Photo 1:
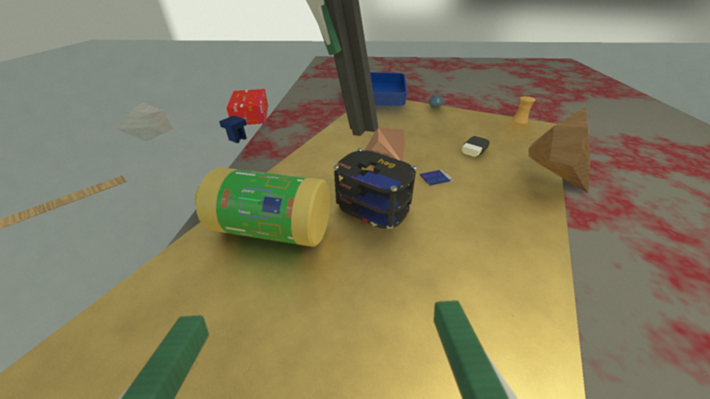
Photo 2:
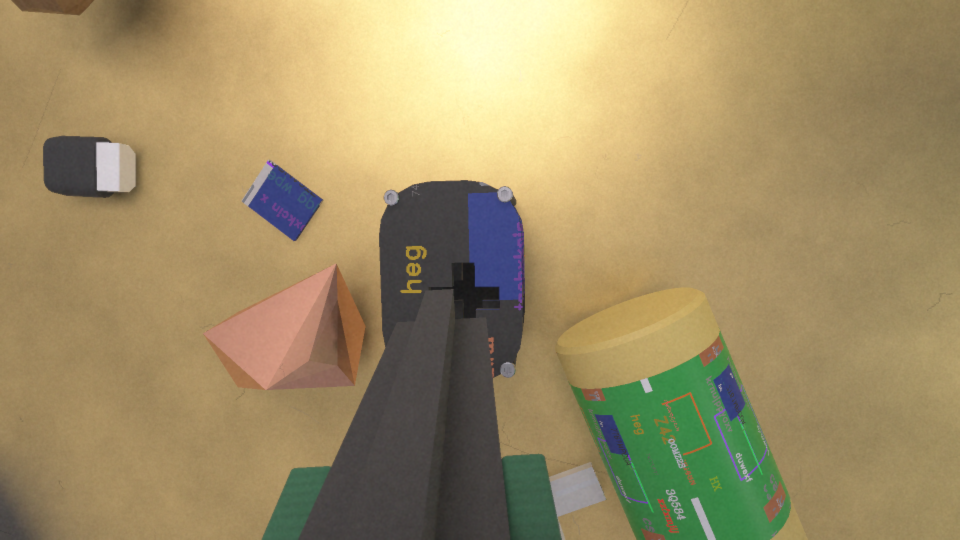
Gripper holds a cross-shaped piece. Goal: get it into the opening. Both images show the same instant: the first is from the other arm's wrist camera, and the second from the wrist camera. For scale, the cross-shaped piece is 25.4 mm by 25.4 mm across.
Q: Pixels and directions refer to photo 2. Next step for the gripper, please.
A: Swing the cross-shaped piece's back end 7° left and 8° toward the top of the picture, pivoting on its leading end. Move the cross-shaped piece 0.6 mm right and 4.8 mm toward the top of the picture. Then guide it straight in.
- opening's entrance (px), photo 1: (367, 168)
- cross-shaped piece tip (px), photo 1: (364, 128)
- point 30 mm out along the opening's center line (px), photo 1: (368, 140)
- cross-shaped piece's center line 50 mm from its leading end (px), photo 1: (353, 70)
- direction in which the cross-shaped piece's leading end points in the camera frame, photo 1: [0.19, 0.75, 0.63]
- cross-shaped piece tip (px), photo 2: (442, 332)
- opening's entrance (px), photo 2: (463, 298)
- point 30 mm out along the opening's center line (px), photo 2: (450, 311)
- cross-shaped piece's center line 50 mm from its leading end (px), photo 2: (428, 419)
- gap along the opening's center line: 39.7 mm
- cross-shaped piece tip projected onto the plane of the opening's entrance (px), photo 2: (462, 311)
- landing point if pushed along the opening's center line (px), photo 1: (363, 166)
